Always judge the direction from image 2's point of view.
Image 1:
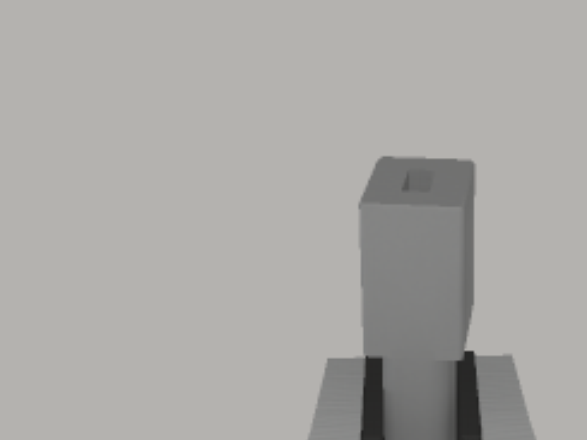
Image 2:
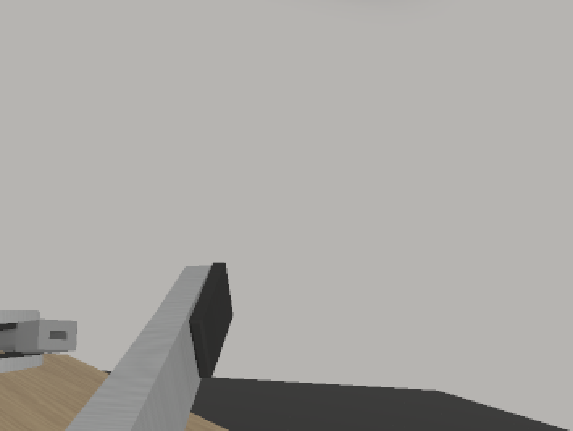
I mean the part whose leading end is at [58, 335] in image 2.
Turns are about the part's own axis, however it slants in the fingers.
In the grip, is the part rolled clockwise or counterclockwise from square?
Clockwise
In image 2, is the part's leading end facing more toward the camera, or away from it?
Toward
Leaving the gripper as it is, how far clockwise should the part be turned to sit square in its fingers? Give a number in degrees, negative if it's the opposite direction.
-7
